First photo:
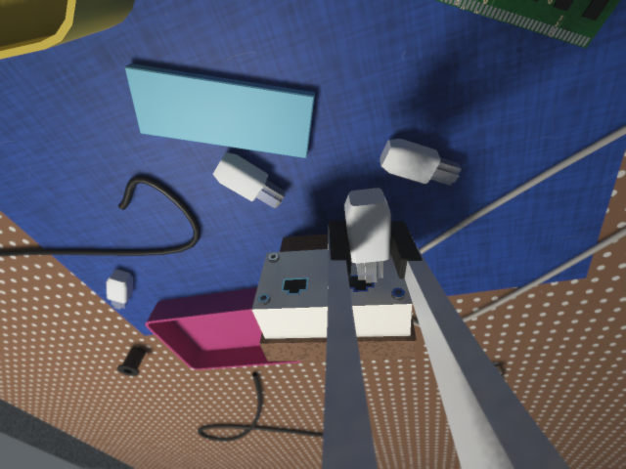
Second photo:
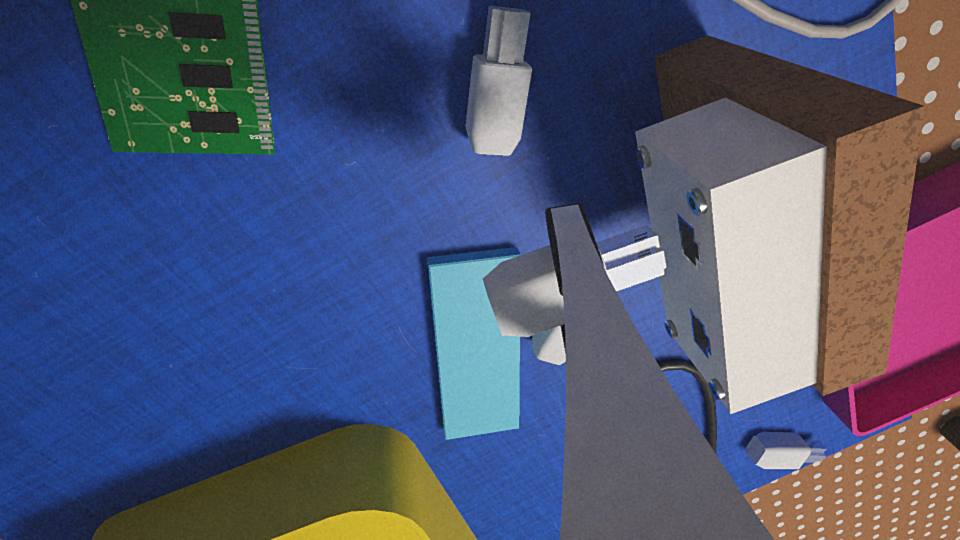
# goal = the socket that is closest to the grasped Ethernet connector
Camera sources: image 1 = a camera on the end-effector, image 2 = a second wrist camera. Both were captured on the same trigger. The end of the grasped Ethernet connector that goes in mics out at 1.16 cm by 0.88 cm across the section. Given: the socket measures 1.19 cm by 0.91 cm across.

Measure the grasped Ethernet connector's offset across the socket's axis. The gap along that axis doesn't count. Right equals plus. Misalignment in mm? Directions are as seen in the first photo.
5.0 mm
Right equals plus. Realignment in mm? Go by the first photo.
-5.0 mm
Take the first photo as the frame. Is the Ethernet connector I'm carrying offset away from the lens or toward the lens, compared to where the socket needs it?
It's offset toward the lens.
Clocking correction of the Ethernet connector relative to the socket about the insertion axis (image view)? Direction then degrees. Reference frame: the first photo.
CW 4 deg
